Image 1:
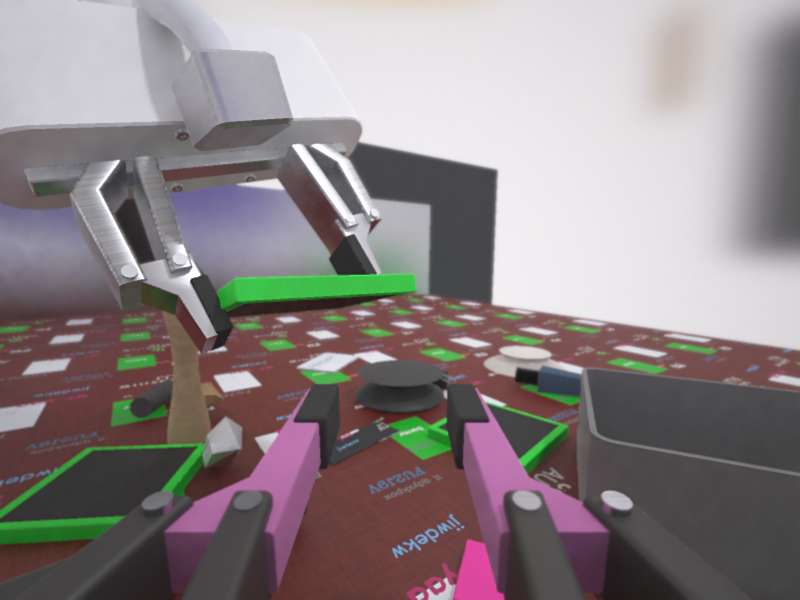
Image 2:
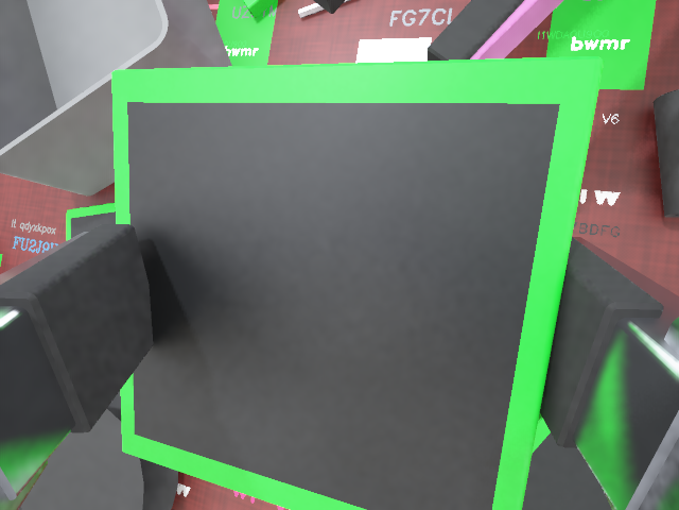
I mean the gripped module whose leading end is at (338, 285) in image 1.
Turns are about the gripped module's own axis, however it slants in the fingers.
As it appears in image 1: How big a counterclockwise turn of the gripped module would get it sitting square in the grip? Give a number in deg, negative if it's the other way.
+16

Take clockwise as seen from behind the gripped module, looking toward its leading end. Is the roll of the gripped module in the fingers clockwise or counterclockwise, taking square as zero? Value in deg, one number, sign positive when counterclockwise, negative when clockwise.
+16

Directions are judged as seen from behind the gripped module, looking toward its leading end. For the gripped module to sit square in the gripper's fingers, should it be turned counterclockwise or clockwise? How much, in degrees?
Clockwise, 16°
